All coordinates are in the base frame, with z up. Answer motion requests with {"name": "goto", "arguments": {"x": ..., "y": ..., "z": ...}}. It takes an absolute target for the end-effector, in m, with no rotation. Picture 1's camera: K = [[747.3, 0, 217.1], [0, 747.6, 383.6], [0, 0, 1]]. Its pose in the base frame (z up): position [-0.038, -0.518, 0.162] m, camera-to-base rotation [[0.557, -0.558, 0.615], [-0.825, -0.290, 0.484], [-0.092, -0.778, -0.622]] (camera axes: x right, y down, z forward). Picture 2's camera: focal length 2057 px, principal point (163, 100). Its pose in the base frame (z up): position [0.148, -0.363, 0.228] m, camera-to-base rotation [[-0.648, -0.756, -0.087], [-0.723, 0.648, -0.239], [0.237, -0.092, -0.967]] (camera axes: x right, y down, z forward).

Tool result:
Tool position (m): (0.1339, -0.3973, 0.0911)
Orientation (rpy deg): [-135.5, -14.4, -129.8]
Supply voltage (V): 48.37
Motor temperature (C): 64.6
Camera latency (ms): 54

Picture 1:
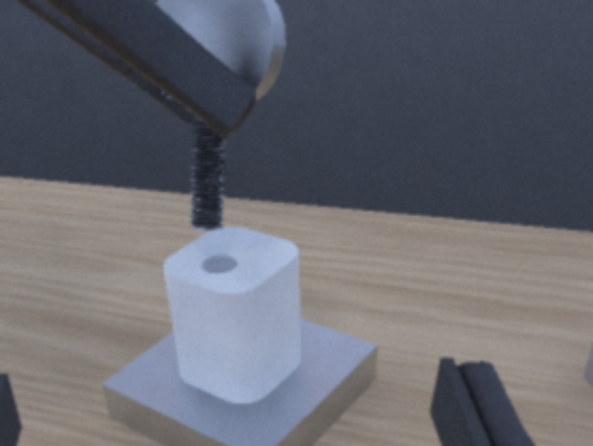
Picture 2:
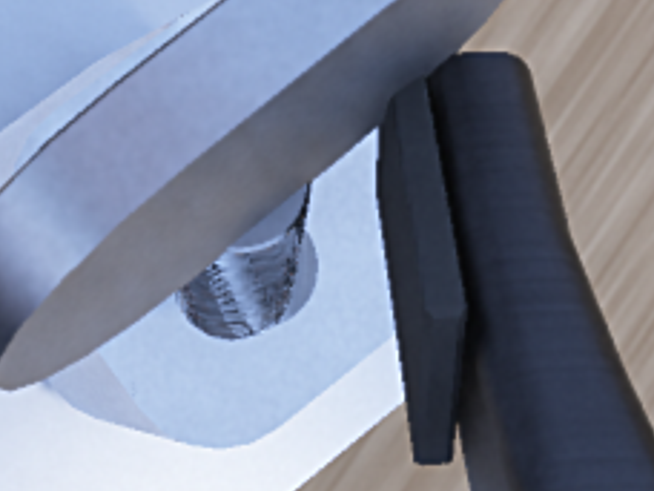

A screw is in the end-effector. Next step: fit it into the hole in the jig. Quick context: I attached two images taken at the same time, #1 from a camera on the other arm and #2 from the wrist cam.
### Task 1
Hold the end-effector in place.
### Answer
{"name": "goto", "arguments": {"x": 0.1339, "y": -0.3973, "z": 0.0911}}
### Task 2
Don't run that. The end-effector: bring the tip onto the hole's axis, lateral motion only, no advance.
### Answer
{"name": "goto", "arguments": {"x": 0.1316, "y": -0.4022, "z": 0.0911}}
